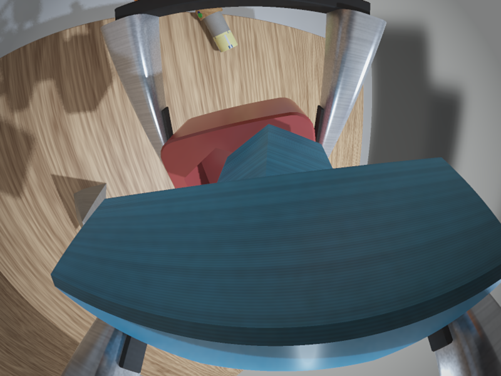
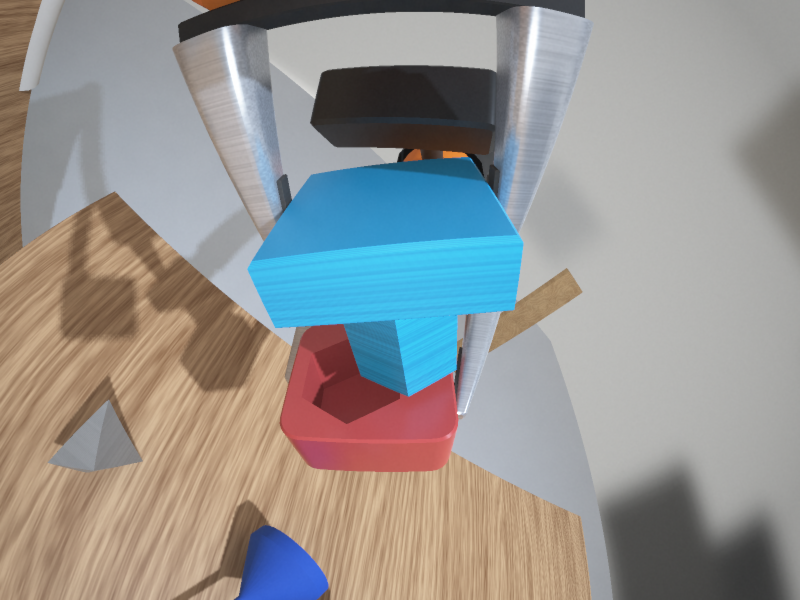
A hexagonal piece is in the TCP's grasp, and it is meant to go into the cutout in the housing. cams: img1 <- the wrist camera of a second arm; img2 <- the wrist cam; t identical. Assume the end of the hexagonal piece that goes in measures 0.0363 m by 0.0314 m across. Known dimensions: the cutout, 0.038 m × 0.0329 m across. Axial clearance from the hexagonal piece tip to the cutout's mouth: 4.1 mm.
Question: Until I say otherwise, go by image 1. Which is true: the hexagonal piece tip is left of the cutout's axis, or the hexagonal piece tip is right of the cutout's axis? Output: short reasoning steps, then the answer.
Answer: Tip at (277, 173), cutout at (230, 191)
Gap along the axis ≈ 4.1 mm
Pushed straight in, it lands at (276, 167)
Its miss has a component of 46.0 px right
Scale that way ≈ 2.66 px/mm
Offset = 46.0 / 2.66 = 17.3 mm
Final answer: Right
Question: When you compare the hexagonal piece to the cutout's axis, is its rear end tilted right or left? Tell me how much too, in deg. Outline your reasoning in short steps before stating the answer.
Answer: Tip at (277, 173)
50 mm back along its center line: (276, 327)
If it were straight, that would be at (299, 326)
The difference has a component of 22.8 px left
At about 5.58 px/mm, that's 22.8 / 5.58 = 4.1 mm
Its rear end leans asin(4.1 / 50) = 5° that way, so its tip points right
Final answer: 5° left
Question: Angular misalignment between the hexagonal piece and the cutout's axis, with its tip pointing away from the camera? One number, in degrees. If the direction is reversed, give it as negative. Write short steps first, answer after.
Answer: If it were straight, the hexagonal piece would be seen about 32° from end-on
It's seen about 32° from end-on
Its rear end leans 32 - 32 = 0°
Final answer: 0
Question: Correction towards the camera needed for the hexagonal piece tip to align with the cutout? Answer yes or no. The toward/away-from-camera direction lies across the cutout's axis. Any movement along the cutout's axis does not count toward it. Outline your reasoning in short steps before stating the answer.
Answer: Image 1: tip at (277, 173), cutout at (230, 191)
Image 2: tip at (407, 352), cutout at (352, 375)
Let g be the gap along the axis, d the offset away from image 1's camera, and s the offset to the right in image 1
s ≈ 17.3 mm
In image 1 it looks -8.5 mm out along the axis: 0.6 g + 0.78 d - 0.14 s = -8.5
In image 2 it looks 3.3 mm out along the axis: 0.6 g - 0.7 d - 0.39 s = 3.3
Solving: g = 4.0 mm, d = -10.9 mm
Final answer: No
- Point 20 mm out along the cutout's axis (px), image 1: (224, 228)
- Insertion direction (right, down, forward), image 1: [0.02, -0.58, 0.81]
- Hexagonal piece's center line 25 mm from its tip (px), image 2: (399, 297)
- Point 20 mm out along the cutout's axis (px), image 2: (343, 335)
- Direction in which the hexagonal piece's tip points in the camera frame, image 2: [0.11, 0.75, 0.65]
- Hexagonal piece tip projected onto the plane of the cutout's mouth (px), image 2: (408, 359)
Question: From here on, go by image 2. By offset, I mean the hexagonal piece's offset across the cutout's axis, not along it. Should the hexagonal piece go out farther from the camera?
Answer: No
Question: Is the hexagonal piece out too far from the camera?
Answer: Yes
